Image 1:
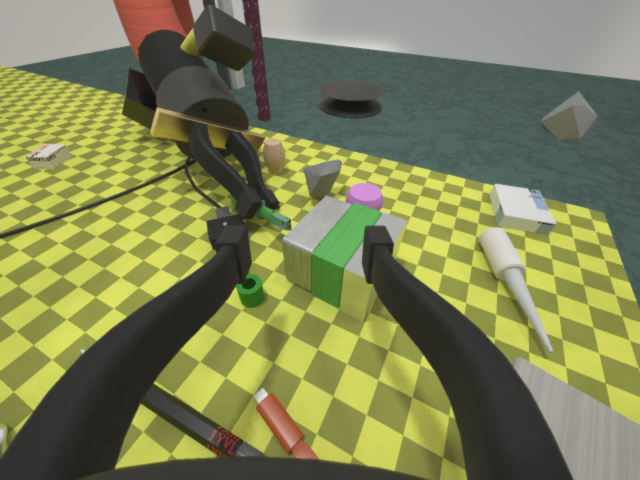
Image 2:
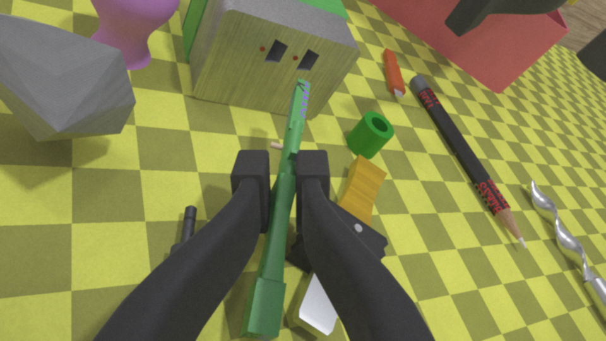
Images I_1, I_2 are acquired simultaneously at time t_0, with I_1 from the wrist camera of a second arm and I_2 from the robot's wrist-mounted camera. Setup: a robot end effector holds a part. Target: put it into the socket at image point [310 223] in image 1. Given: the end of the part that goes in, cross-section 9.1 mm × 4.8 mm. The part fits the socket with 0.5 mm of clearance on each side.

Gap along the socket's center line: 13.4 mm
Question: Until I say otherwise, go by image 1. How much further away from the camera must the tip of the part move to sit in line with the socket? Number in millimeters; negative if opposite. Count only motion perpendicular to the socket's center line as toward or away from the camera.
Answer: +3.9
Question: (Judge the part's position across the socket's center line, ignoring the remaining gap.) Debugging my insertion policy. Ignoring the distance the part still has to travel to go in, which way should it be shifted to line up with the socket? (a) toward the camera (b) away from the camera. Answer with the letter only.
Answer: b
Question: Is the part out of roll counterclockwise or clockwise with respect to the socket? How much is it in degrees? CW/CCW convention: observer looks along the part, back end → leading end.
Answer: Counterclockwise, 13°
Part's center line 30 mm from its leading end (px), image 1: (266, 213)
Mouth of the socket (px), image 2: (276, 52)
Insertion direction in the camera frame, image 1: [0.86, 0.37, -0.36]
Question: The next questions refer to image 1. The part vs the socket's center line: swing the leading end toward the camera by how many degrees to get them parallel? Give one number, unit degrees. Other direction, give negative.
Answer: -21
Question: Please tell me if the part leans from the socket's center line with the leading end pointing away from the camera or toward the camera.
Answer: Toward
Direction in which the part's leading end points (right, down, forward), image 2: [0.13, -0.86, 0.50]
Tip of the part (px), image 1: (288, 225)
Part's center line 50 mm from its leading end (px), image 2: (279, 214)
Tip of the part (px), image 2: (301, 87)
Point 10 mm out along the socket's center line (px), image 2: (282, 71)
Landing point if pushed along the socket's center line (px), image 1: (304, 232)
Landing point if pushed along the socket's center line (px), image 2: (293, 62)
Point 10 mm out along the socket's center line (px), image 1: (298, 218)
